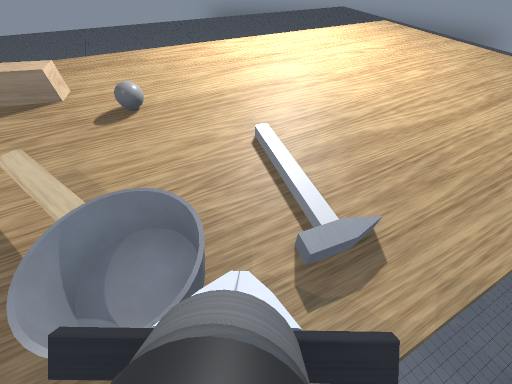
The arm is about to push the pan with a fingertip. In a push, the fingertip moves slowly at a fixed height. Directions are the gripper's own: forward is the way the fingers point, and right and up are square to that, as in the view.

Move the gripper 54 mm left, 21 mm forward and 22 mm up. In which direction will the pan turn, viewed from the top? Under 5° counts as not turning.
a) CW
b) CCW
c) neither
b
